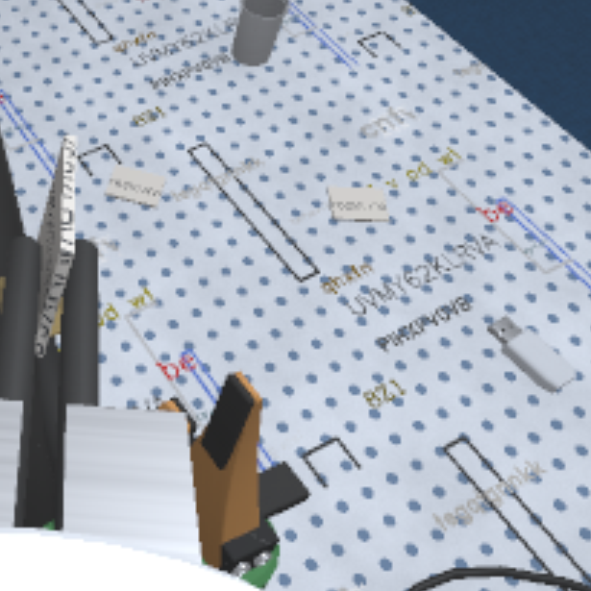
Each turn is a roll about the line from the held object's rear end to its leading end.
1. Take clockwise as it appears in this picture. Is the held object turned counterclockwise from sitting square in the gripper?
no
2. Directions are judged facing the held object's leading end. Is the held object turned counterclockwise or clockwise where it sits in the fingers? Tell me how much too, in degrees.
9° counterclockwise
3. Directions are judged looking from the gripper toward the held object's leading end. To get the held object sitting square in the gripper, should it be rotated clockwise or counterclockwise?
counterclockwise
